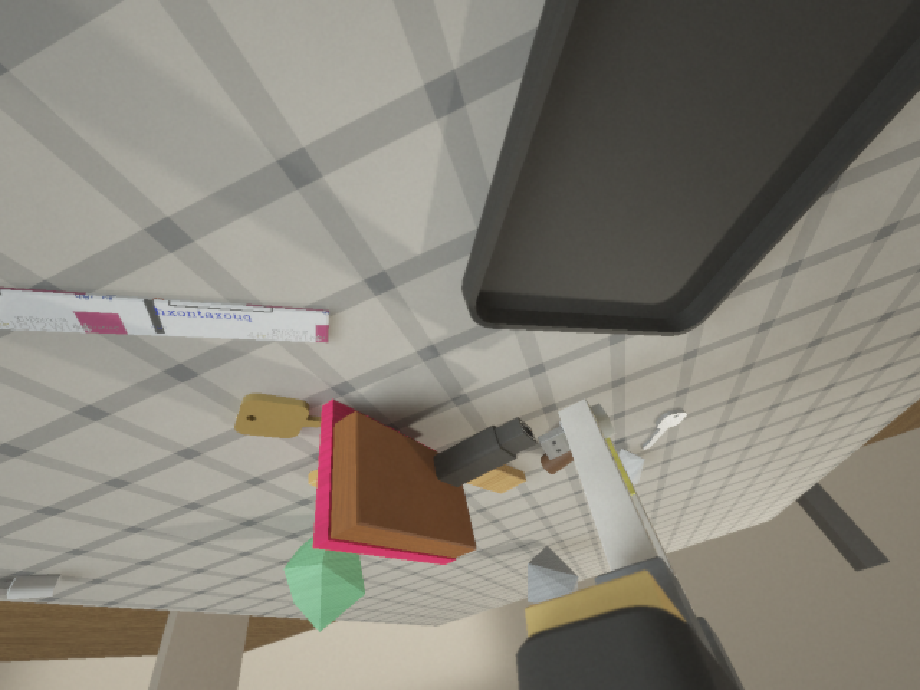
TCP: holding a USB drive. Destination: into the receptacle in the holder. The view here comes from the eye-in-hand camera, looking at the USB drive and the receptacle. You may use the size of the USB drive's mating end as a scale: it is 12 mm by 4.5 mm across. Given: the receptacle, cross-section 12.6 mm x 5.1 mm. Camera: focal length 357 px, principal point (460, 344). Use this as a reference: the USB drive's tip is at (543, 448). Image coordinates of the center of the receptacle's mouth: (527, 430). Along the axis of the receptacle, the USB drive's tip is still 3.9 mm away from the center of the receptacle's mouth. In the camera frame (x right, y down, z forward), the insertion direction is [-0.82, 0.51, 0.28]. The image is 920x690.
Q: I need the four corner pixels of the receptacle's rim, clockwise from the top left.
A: (520, 421), (530, 430), (534, 439), (523, 430)
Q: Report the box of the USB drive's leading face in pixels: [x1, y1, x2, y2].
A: [537, 436, 550, 460]
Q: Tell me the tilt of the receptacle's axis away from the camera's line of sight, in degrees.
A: 76.6
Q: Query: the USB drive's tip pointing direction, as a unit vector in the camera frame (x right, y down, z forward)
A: [-0.87, 0.47, 0.14]
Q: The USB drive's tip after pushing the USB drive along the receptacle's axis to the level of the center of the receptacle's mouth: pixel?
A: (536, 452)
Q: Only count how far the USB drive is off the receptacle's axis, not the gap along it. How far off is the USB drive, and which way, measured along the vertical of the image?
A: 10.7 mm toward the bottom
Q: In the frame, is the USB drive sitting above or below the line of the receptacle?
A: Below
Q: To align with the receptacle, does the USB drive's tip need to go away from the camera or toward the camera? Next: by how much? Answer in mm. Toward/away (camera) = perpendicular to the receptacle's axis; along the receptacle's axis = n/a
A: Hard to tell from this view: somewhere between 2.0 mm away and 15.0 mm away. A closer look or another angle would help.
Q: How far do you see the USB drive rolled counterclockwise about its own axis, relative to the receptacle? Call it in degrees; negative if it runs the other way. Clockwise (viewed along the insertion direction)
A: -22.0
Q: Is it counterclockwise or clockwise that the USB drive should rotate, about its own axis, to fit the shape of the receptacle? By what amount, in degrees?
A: 22.0 degrees counterclockwise
